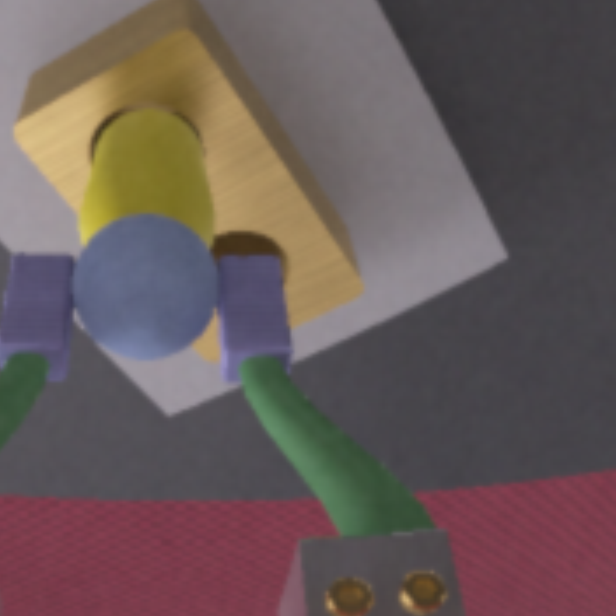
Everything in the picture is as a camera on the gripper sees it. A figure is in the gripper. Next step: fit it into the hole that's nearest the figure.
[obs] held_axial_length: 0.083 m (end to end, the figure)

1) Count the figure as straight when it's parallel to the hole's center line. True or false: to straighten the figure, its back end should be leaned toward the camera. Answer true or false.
false
